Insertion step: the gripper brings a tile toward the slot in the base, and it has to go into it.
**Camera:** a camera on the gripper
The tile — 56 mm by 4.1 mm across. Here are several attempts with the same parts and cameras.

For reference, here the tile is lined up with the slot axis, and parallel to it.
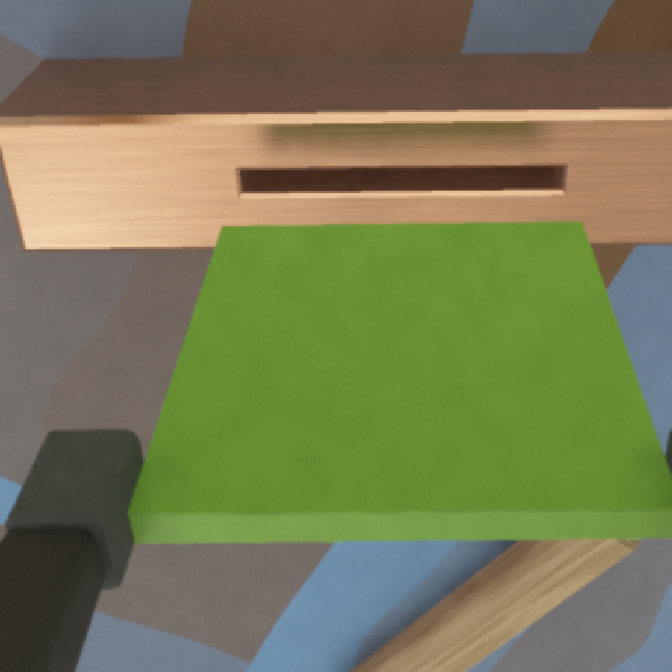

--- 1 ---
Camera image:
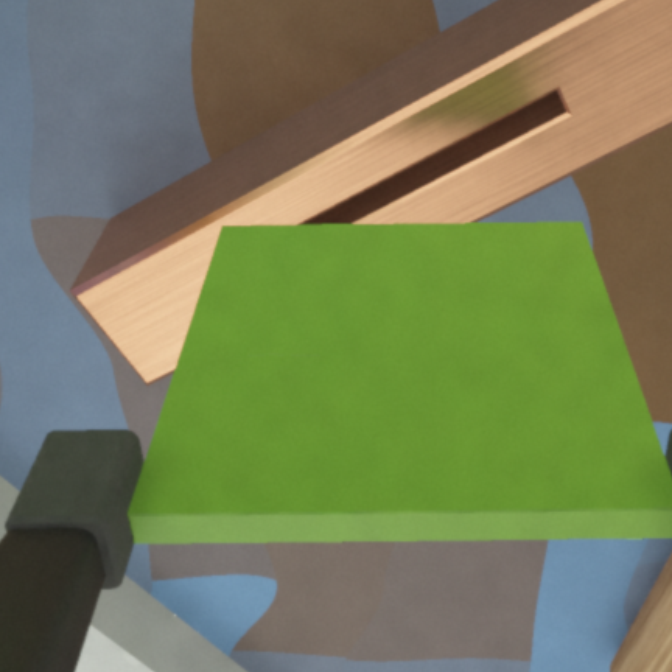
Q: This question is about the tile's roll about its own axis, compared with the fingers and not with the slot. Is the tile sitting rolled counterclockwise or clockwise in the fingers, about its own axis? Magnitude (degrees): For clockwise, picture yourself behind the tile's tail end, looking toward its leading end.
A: 0°
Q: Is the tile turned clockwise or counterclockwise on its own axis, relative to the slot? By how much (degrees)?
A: Clockwise, 28°

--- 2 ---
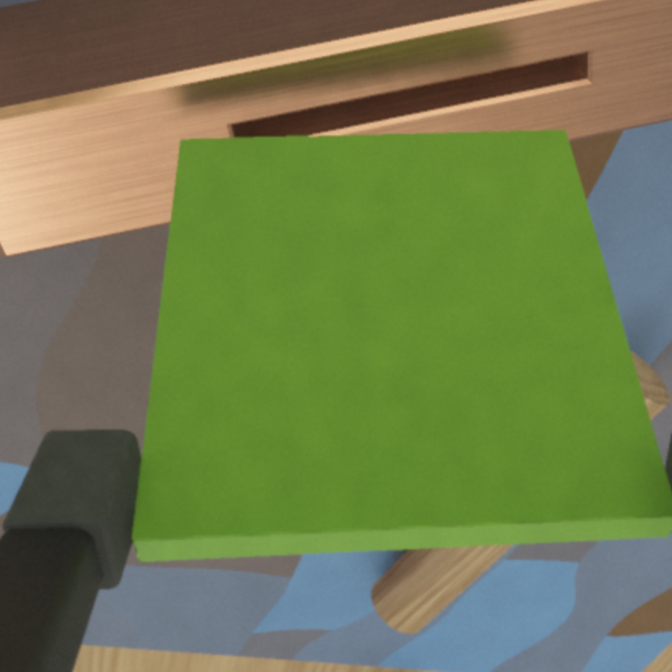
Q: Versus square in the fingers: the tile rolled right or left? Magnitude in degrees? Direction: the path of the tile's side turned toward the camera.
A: Right, 1°
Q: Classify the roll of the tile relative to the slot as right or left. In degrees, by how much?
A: Right, 7°
